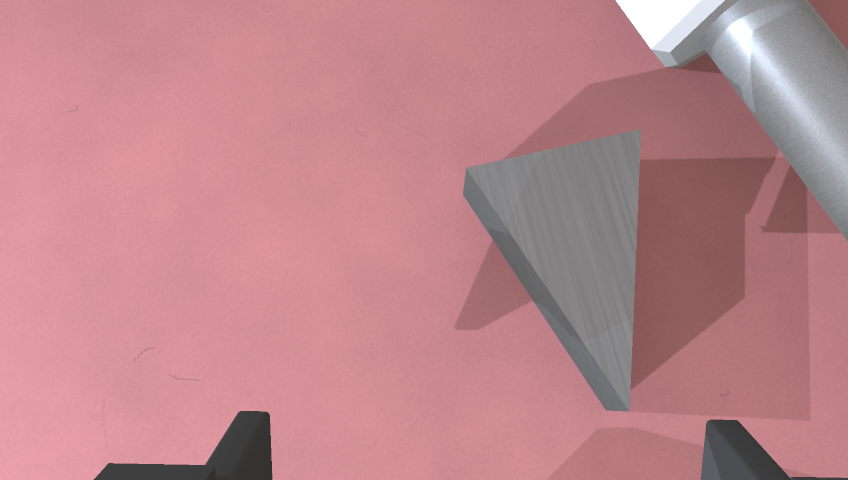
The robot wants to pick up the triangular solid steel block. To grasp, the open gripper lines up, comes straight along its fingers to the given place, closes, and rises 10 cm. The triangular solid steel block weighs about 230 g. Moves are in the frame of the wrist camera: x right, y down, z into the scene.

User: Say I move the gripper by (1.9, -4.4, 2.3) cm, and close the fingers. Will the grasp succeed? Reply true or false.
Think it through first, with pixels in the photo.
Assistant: Open fingertips: (373, 237) and (740, 242)
Their height above the table: 1.9 cm
Way in: clear.
The fingers overlap it by 0.7 cm from their tips.
They meet a corner or a slope.
That's too steep for friction to hold.
Answer: false
